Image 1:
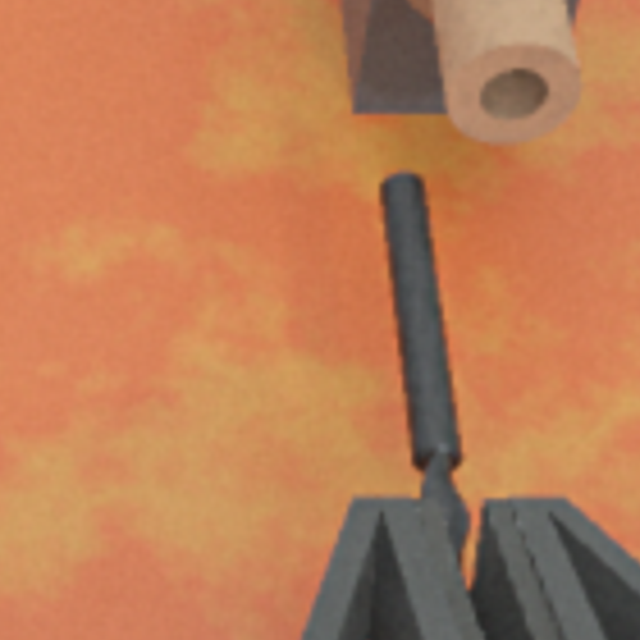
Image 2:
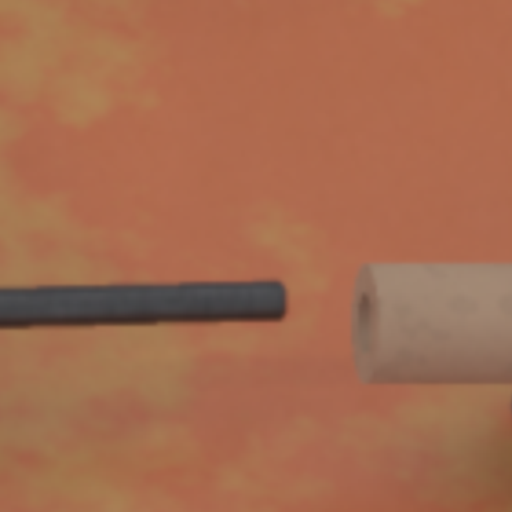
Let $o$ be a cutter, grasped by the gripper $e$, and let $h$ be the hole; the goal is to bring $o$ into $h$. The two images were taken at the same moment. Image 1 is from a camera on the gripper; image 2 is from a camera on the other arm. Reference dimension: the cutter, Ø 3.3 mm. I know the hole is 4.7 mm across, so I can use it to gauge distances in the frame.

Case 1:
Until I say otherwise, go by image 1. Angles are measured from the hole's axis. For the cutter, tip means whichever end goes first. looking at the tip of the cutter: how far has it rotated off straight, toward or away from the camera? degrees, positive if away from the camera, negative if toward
-2°
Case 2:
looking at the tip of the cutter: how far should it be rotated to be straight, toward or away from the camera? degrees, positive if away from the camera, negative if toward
+2°
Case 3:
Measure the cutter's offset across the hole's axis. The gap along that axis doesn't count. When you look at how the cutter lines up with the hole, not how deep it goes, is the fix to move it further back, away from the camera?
No
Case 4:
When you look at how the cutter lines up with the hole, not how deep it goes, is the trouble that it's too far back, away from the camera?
Yes
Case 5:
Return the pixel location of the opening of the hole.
[513, 94]
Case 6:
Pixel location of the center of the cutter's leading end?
[401, 184]
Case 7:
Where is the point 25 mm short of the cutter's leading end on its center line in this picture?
[438, 466]
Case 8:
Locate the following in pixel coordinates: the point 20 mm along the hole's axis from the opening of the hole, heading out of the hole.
[551, 303]
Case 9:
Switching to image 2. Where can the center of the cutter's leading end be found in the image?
[284, 300]
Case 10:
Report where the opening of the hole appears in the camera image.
[364, 323]
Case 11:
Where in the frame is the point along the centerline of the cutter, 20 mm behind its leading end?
[31, 307]
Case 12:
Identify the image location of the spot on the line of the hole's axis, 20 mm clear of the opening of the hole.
[105, 324]
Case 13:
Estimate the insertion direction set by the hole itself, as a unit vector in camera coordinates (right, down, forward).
[0.97, 0.00, 0.24]
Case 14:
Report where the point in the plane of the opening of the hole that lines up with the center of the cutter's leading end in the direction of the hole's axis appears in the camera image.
[339, 300]
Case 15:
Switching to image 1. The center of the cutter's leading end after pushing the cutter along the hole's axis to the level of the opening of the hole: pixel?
[396, 140]
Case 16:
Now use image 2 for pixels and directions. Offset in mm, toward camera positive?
-8.6 mm
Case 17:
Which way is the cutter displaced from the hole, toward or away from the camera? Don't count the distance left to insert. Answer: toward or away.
away
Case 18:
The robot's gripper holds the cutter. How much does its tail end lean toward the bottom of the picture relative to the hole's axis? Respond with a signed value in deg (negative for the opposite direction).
1
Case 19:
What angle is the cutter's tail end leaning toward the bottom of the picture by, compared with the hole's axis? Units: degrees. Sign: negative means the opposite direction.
1
